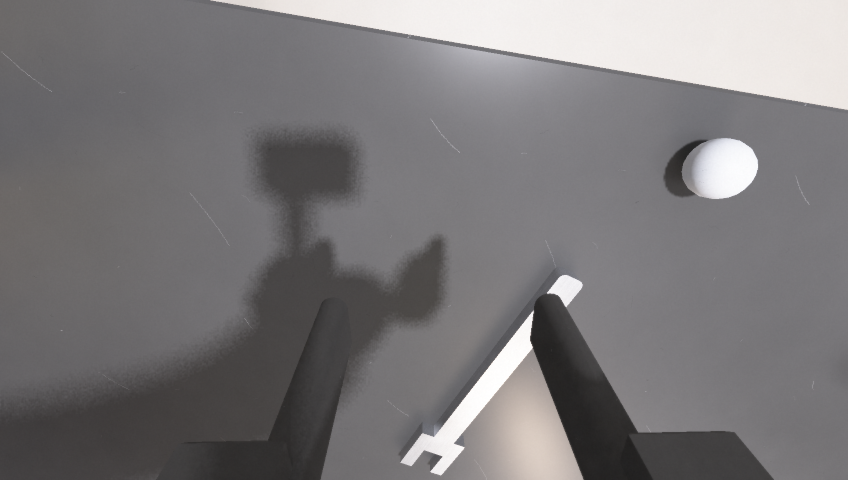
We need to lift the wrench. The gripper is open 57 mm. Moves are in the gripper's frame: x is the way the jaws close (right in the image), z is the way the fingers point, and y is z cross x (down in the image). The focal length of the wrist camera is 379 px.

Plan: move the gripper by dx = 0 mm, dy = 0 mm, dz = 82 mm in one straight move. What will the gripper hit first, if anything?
Nothing

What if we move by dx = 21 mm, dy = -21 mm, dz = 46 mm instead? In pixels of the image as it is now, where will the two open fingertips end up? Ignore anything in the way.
(417, 206) and (560, 204)

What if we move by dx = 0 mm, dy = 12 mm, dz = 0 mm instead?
(354, 352) and (527, 349)

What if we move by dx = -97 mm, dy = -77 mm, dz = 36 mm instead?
(31, 58) and (215, 54)

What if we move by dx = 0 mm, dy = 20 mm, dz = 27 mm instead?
(366, 321) and (508, 318)

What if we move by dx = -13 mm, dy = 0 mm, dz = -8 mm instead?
(302, 340) and (494, 337)

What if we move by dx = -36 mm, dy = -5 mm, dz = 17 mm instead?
(254, 283) and (416, 280)

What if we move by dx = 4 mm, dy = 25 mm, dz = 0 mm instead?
(369, 380) and (534, 377)

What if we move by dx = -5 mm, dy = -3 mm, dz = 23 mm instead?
(346, 278) and (502, 275)
